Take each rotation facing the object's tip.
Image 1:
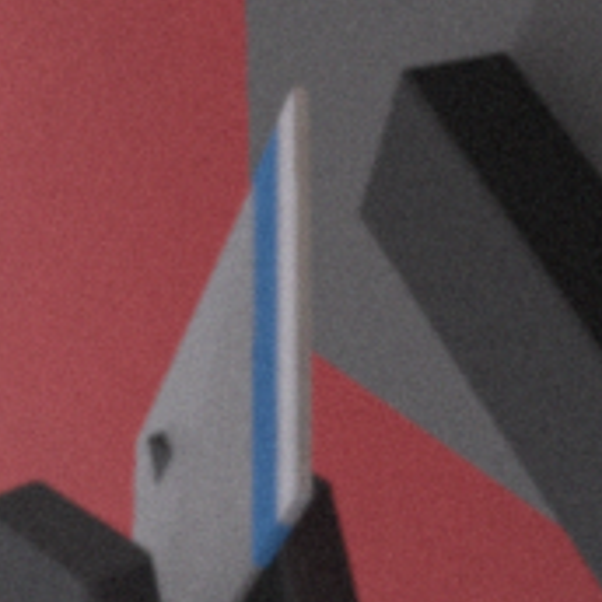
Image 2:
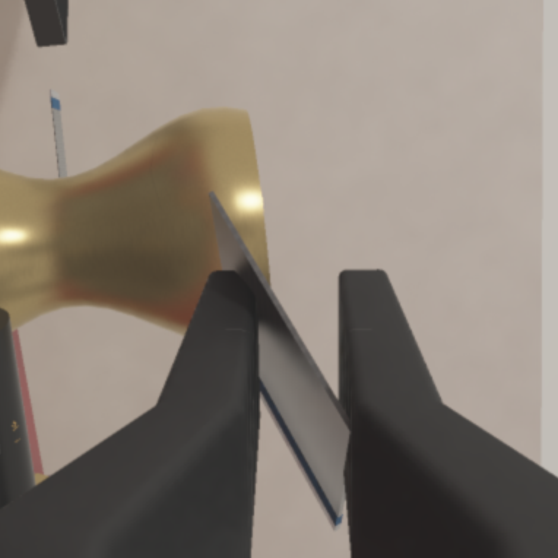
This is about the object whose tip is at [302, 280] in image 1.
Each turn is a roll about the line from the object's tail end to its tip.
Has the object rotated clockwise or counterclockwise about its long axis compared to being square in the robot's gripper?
clockwise
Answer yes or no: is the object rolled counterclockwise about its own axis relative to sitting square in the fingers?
no
